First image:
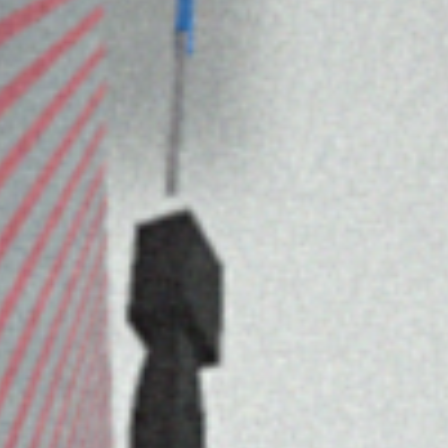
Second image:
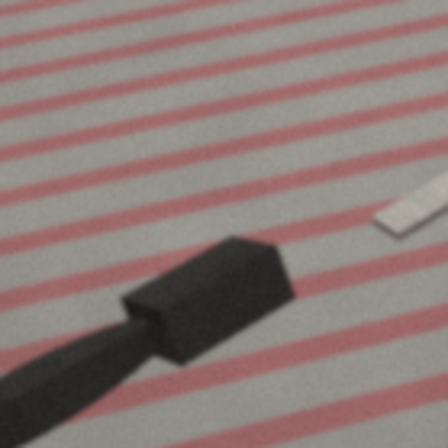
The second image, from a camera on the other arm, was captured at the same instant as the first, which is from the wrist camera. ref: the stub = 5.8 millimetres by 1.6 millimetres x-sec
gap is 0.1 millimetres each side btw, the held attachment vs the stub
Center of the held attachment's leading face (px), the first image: [180, 246]
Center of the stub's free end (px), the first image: [171, 182]
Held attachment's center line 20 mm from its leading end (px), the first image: [174, 346]
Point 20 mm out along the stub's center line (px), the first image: [165, 267]
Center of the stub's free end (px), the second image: [385, 229]
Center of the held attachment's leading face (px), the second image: [264, 266]
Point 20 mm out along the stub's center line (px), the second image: [278, 292]
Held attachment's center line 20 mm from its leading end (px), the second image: [145, 334]
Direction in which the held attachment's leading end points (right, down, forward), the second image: [0.76, -0.40, 0.51]
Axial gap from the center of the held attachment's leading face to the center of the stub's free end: 19.4 mm
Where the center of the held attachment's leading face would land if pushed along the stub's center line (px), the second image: [367, 206]
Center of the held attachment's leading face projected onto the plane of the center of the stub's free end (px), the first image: [185, 164]
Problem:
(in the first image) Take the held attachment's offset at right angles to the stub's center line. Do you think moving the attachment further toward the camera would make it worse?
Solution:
Yes
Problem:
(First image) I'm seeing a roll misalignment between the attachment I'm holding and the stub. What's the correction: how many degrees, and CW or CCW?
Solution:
23° CW
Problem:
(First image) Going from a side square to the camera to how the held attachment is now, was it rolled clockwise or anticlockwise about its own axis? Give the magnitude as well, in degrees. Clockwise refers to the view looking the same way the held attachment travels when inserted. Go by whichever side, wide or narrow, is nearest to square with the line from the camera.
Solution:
Anticlockwise, 26°
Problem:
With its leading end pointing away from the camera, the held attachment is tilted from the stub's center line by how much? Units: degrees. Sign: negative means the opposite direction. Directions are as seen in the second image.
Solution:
0
